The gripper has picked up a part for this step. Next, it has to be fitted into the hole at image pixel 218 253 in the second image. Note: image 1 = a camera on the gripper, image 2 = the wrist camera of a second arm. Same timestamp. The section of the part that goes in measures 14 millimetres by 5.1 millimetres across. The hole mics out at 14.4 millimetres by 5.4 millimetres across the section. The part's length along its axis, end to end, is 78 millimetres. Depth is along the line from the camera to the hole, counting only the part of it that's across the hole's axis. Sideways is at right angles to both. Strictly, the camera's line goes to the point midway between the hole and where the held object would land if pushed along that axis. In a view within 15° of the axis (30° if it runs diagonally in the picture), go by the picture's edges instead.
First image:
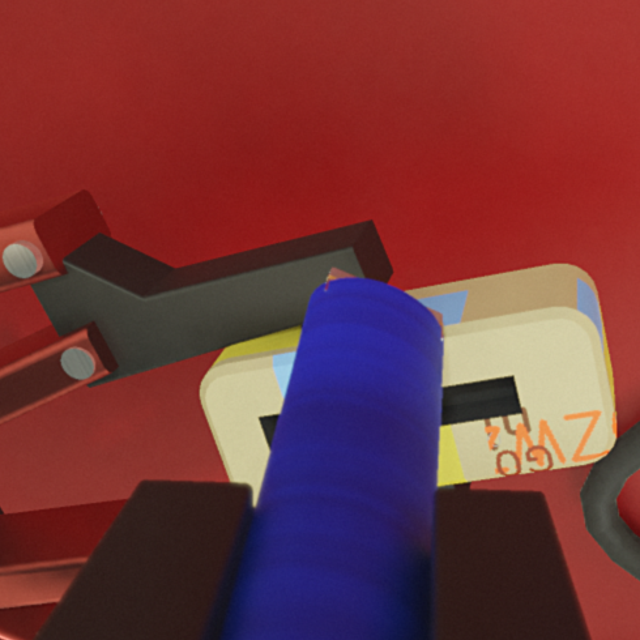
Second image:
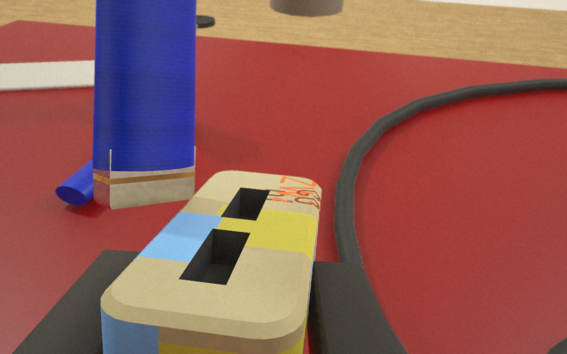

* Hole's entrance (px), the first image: (317, 426)
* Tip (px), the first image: (379, 308)
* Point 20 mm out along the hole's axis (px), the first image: (275, 515)
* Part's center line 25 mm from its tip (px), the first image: (366, 396)
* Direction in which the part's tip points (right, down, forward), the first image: [-0.03, -0.38, 0.93]
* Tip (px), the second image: (146, 200)
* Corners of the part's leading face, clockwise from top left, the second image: (96, 202), (174, 193), (191, 199), (111, 209)
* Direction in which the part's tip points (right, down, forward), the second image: [-0.07, 0.98, 0.17]
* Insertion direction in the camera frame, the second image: [-0.07, 0.95, 0.30]
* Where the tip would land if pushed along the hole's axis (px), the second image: (146, 206)
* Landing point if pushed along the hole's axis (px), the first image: (381, 304)
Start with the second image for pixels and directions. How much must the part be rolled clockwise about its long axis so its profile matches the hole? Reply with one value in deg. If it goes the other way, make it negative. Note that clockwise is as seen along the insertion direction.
-38
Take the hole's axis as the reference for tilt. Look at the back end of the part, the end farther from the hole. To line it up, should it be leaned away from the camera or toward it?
Toward it
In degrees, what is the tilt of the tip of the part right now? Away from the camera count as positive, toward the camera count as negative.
-7°
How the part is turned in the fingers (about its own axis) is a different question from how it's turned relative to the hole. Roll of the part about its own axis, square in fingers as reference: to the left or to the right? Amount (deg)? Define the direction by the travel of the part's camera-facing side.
22° left
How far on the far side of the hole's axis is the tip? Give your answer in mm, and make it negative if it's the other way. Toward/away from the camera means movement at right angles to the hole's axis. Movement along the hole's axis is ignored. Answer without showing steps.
+16.4
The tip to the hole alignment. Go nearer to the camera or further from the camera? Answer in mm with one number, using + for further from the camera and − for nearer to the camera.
-16.4
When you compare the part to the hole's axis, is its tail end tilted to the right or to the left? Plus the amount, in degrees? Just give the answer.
1° right
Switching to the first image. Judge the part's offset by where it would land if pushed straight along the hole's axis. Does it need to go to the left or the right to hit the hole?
left
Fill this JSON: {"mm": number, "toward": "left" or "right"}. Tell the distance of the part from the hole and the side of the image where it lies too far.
{"mm": 0.9, "toward": "right"}
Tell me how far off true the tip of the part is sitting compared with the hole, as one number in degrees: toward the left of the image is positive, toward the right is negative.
5°
